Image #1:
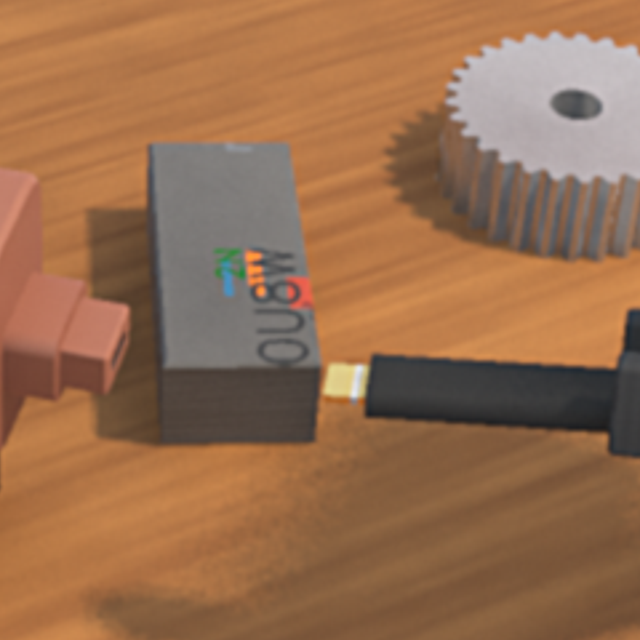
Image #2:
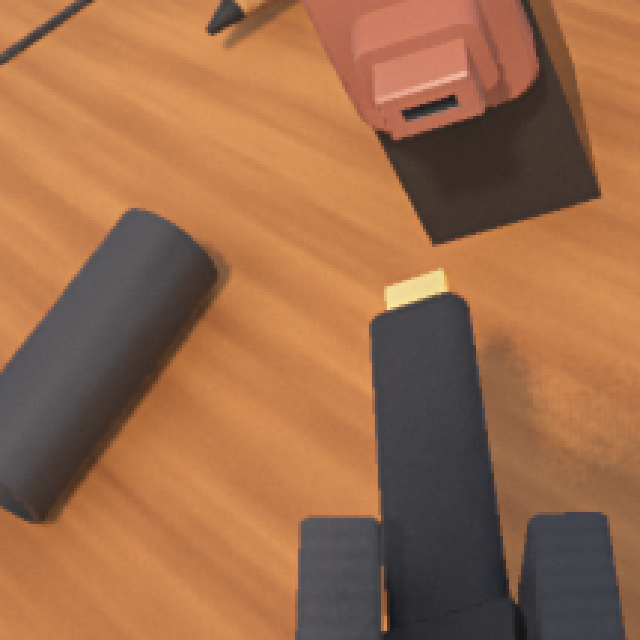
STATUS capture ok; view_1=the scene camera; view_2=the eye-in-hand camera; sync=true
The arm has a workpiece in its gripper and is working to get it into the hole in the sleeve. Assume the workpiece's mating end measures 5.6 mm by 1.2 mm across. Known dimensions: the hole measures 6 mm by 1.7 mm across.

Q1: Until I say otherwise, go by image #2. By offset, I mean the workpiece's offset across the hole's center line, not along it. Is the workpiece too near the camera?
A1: Yes
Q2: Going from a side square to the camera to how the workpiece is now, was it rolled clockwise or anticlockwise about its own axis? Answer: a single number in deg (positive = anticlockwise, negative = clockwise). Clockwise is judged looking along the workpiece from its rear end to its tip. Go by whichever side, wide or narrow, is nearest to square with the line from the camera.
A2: 17
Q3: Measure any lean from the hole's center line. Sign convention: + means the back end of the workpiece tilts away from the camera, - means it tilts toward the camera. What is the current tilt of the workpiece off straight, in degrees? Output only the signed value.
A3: -7
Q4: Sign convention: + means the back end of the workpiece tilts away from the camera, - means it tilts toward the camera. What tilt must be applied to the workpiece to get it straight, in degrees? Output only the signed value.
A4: +7
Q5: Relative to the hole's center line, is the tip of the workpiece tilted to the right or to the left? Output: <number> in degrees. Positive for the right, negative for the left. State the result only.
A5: -1
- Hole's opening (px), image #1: [118, 350]
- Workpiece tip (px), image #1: [326, 382]
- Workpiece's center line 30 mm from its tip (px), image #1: [579, 398]
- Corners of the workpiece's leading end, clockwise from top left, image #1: [329, 363], [330, 371], [323, 402], [323, 394]
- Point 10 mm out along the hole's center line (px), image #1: [196, 364]
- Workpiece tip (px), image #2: [416, 282]
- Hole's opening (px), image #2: [430, 108]
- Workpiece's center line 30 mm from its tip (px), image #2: [441, 535]
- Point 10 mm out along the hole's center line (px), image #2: [436, 173]
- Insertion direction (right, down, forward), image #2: [-0.03, -0.59, 0.81]
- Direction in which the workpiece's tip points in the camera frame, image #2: [-0.03, -0.48, 0.88]
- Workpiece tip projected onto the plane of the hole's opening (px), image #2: [401, 94]
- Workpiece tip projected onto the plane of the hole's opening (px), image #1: [114, 343]
